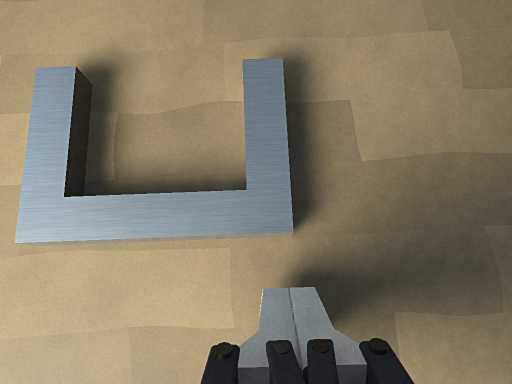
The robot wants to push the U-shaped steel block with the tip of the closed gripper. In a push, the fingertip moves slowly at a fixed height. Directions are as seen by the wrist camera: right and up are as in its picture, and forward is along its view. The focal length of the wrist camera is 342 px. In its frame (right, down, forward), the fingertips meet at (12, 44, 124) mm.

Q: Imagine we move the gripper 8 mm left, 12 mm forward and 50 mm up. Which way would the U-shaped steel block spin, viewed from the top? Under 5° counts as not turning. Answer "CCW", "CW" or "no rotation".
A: CCW
